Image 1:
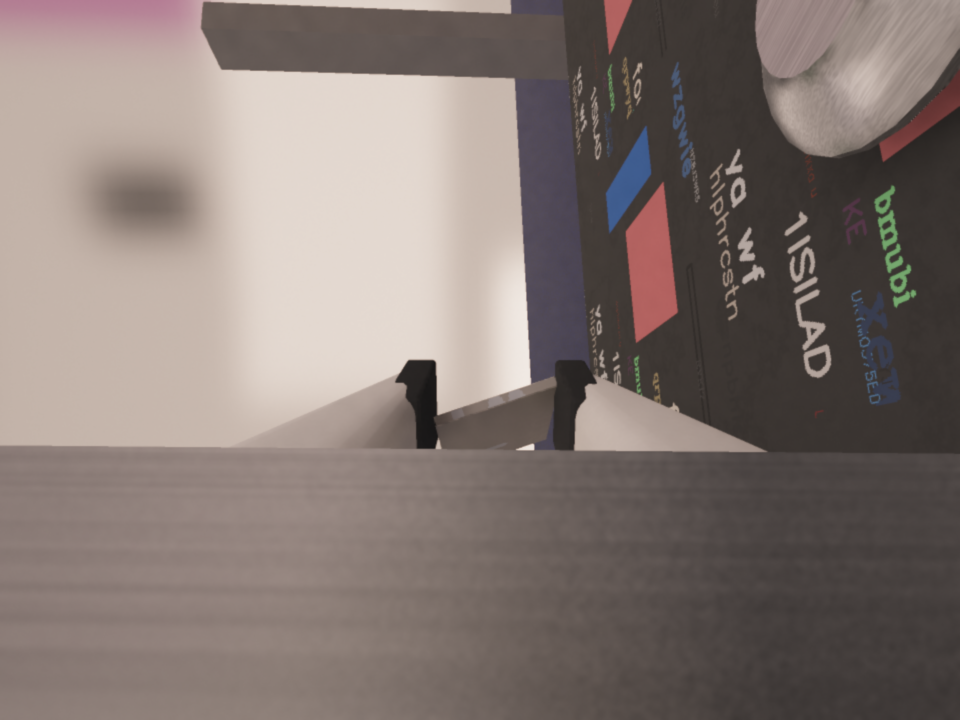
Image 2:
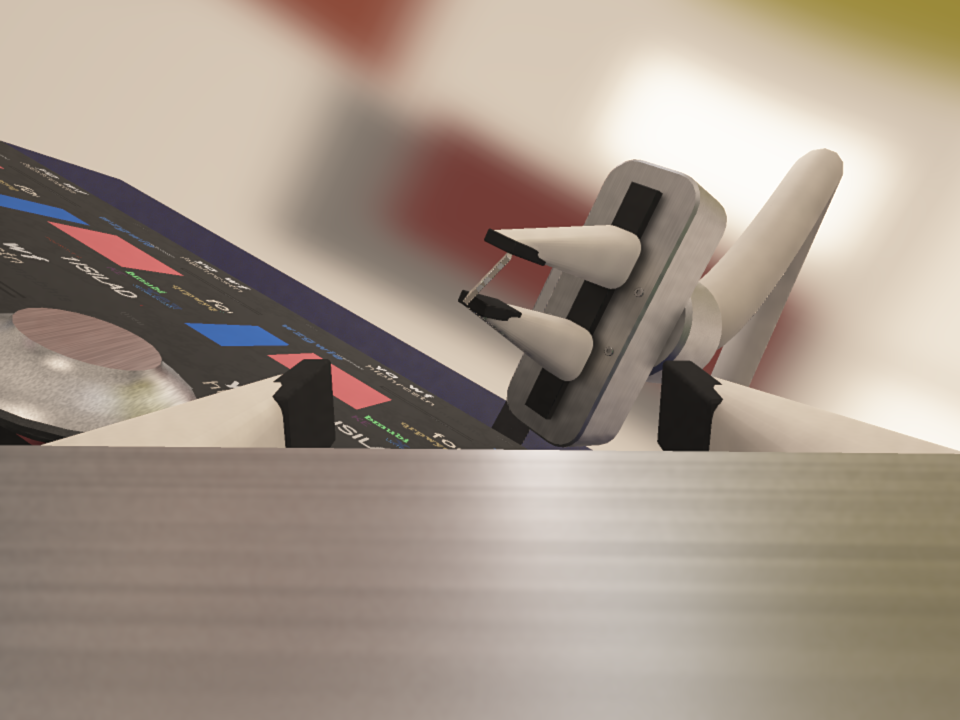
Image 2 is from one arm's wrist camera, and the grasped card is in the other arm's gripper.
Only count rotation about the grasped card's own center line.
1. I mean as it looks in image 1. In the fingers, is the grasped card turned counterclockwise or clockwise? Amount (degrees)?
20° counterclockwise
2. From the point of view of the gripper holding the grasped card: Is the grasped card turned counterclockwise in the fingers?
yes
